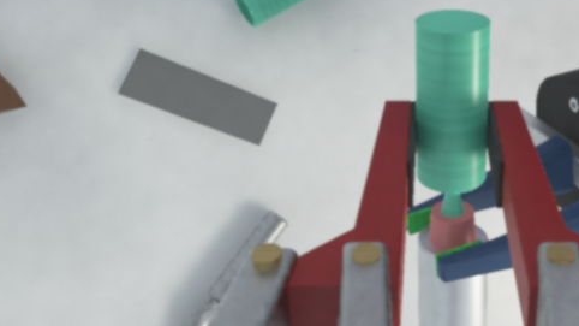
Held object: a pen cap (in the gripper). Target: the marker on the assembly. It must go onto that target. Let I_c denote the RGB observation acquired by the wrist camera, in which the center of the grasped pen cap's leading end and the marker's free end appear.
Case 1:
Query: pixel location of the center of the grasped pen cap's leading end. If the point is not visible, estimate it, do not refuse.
(451, 174)
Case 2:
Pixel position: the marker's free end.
(452, 193)
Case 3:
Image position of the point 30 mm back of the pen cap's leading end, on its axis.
(452, 61)
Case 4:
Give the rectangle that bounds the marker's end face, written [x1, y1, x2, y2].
[445, 189, 460, 197]
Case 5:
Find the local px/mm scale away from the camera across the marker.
1.8
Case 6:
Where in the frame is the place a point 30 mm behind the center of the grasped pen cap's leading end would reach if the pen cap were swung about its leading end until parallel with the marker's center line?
(451, 58)
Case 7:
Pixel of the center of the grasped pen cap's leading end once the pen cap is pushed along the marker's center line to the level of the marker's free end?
(450, 240)
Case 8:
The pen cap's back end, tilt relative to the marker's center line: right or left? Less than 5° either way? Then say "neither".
neither
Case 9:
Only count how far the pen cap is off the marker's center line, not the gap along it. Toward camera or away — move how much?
23.3 mm away from the camera.
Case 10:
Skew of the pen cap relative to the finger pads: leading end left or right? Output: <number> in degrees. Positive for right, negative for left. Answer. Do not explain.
0
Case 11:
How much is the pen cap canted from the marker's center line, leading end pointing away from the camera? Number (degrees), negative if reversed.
4
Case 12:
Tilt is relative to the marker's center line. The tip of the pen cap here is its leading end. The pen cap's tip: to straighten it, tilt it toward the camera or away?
Toward, by 4°.
